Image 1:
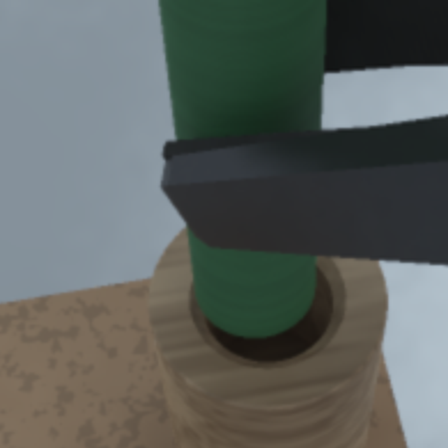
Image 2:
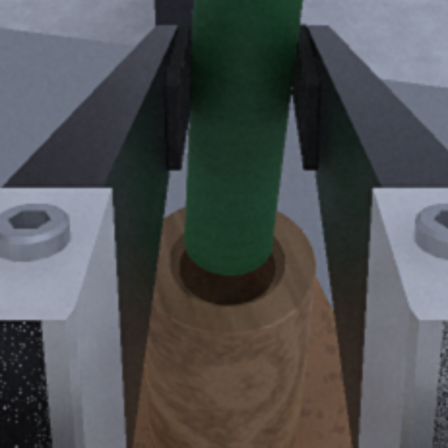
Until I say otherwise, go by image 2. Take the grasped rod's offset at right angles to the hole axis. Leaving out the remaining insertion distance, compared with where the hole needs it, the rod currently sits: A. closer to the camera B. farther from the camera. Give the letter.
B
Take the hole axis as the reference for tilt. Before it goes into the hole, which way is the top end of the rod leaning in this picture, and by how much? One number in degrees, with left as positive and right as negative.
-2.5°
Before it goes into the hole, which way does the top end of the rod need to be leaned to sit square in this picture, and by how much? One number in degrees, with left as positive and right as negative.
2.5°
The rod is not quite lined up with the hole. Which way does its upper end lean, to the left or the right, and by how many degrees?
To the right, 2.5°
